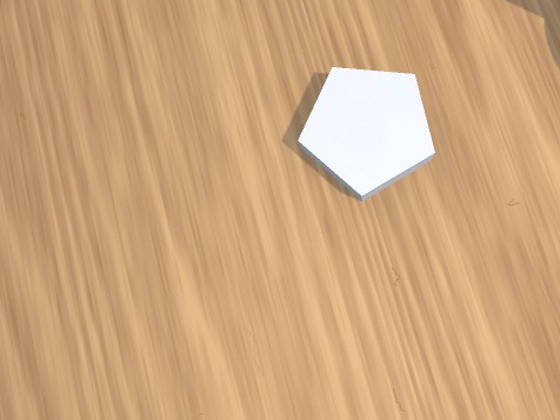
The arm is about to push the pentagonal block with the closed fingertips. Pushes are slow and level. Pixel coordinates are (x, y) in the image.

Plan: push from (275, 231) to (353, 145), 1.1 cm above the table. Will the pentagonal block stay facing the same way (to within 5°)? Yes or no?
Yes
